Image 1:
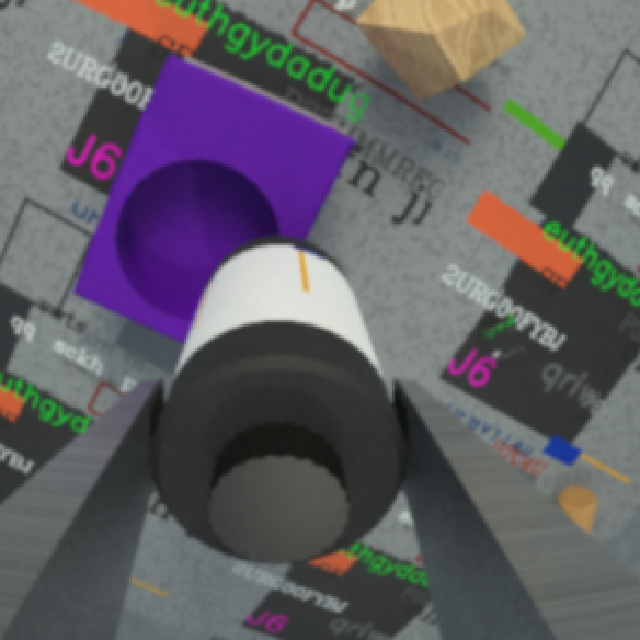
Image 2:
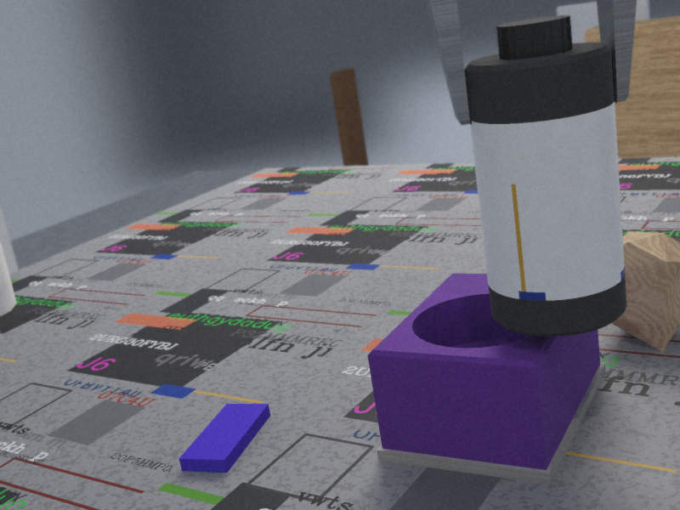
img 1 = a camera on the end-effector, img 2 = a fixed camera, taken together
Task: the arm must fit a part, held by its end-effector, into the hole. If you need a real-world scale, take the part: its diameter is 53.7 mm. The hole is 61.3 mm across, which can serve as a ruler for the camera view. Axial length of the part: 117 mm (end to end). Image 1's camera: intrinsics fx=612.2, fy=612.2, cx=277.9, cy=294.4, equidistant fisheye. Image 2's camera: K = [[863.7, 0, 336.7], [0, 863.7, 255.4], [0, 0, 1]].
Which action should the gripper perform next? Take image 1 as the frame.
Shift the part 34.2 mm left and 14.6 mm towards the camera. Then slide it straight in.
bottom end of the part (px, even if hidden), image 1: [278, 307]
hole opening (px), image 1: [196, 242]
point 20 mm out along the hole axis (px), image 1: [188, 256]
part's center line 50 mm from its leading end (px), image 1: [278, 365]
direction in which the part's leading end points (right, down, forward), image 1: [0.00, -0.32, 0.95]
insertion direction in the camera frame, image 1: [0.00, -0.32, 0.95]
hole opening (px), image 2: [481, 318]
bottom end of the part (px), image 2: [558, 311]
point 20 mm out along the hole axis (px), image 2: [476, 276]
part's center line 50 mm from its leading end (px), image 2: [547, 194]
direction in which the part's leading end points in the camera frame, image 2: [0.15, 0.94, 0.29]
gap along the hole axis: 7.9 mm
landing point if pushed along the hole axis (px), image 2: [559, 329]
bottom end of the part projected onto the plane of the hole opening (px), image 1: [278, 300]
